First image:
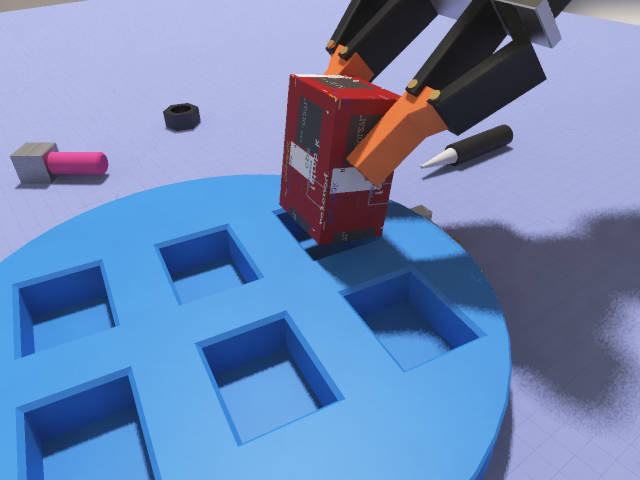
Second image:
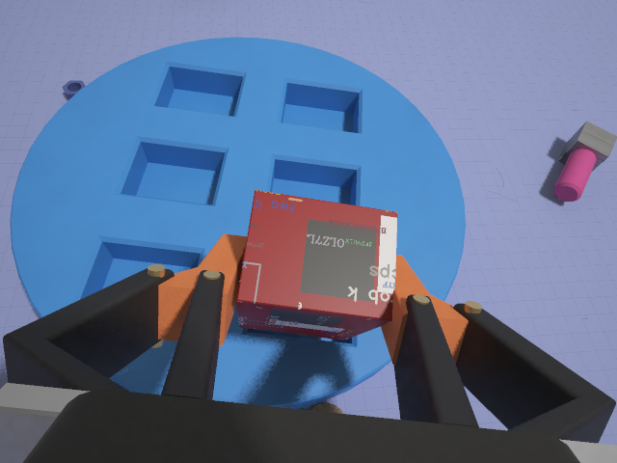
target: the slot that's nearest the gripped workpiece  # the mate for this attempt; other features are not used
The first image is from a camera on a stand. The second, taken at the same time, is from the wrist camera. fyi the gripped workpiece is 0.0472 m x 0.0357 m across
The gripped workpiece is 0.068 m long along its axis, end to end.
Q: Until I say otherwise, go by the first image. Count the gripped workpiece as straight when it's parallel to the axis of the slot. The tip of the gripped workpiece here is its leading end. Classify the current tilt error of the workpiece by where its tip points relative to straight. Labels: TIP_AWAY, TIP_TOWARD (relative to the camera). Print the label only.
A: TIP_TOWARD

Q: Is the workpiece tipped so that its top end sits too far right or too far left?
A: right

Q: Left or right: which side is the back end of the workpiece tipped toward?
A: Right

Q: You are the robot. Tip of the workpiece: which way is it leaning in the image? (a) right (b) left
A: b

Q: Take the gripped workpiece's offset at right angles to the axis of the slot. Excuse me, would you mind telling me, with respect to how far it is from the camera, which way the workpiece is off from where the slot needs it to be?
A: Too near the camera

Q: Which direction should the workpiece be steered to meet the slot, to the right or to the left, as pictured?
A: It should be steered to the left.

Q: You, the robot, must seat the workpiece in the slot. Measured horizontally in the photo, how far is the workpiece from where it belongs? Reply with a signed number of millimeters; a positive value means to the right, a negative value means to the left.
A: +1.9 mm

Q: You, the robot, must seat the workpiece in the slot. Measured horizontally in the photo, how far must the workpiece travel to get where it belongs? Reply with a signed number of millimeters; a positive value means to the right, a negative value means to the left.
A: -1.9 mm
